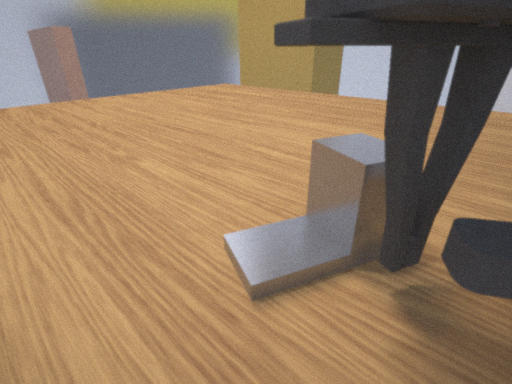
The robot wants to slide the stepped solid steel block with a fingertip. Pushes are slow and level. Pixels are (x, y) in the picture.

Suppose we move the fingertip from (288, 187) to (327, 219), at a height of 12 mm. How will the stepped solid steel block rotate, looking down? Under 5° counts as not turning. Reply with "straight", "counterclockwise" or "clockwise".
straight
